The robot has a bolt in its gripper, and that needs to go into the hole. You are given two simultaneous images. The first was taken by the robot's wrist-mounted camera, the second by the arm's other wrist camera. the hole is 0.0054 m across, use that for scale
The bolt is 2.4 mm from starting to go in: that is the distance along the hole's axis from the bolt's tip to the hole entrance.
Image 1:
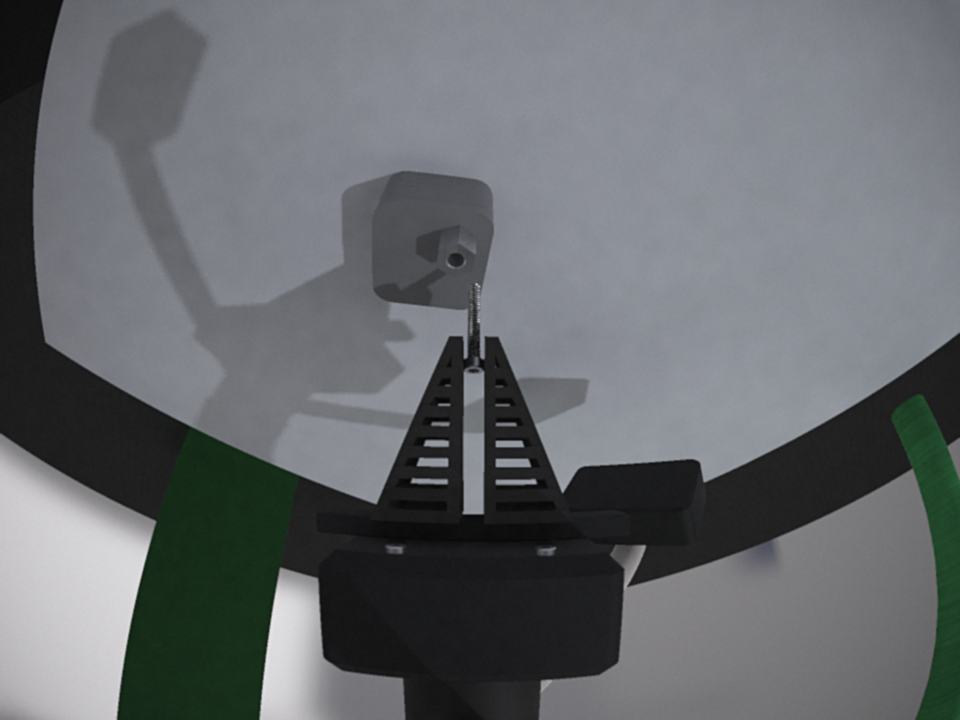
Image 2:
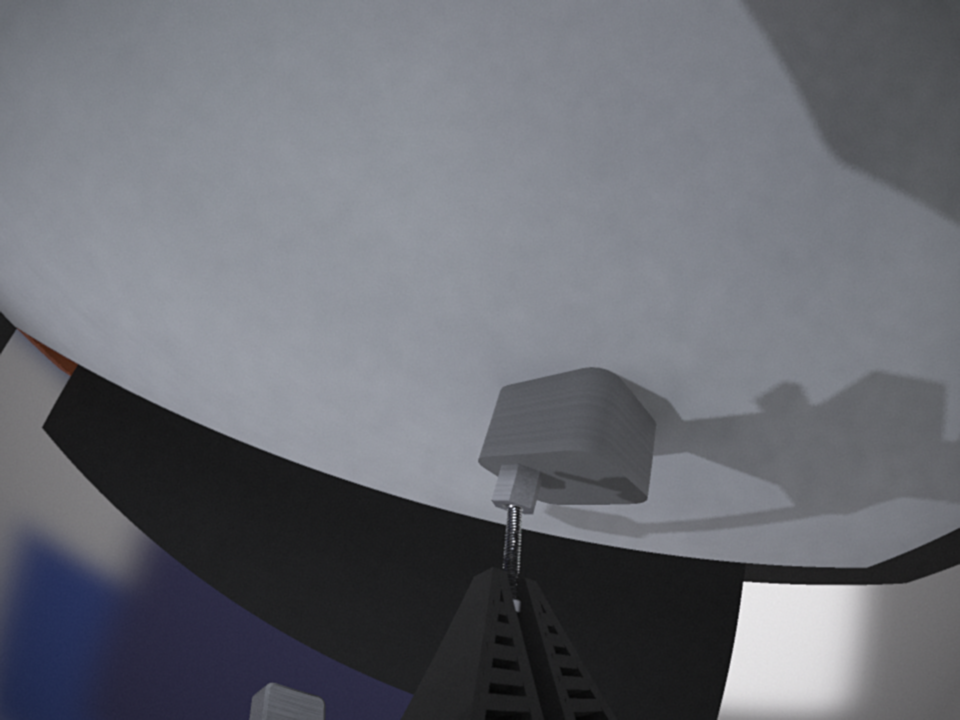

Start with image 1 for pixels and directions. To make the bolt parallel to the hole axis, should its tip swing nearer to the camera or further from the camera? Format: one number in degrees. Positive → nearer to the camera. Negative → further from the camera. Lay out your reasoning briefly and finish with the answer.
If it were straight, the bolt would be seen about 39° from end-on
It's seen about 56° from end-on
Its tail end leans 56 - 39 = 17° further from the camera, so its tip points nearer to the camera
So: -17

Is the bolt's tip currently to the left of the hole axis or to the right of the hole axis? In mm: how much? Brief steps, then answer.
Tip at [474, 286], hole at [455, 260]
Gap along the axis ≈ 2.4 mm
Pushed straight in, it lands at [474, 281]
Its miss has a component of 19.7 px to the right
Scale that way ≈ 3.19 px/mm
Offset = 19.7 / 3.19 = 6.2 mm
So: Right, 6.2 mm

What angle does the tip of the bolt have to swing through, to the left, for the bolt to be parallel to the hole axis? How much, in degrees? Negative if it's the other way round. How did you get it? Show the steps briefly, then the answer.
Tip at [474, 286]
20 mm back along its center line: [473, 343]
If it were straight, that would be at [472, 330]
The difference has a component of 2.0 px to the right
At about 3.47 px/mm, that's 2.0 / 3.47 = 0.6 mm
Its tail end leans asin(0.6 / 20) = 2° that way, so its tip points to the left
So: -2

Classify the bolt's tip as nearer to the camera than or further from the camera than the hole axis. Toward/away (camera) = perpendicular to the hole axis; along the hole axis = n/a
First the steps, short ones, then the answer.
Image 1: tip at [474, 286], hole at [455, 260]
Image 2: tip at [515, 507], hole at [512, 507]
Let g be the gap along the axis, d the offset away from image 1's camera, and s the offset to the right in image 1
s ≈ 6.2 mm
In image 1 it looks 7.6 mm out along the axis: 0.58 g + 0.81 d - 0.03 s = 7.6
In image 2 it looks -0.1 mm out along the axis: 0.97 g - 0.18 d - 0.16 s = -0.1
Solving: g = 2.4 mm, d = 7.9 mm
So: Further

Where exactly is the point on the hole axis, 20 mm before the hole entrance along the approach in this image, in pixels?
[452, 303]

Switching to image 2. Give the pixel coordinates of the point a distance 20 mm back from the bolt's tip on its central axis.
[510, 580]

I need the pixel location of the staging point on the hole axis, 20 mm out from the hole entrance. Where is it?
[492, 574]

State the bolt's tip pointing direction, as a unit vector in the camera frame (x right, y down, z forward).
[0.10, -0.67, 0.74]

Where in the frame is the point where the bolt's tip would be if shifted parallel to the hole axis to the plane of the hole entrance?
[517, 499]
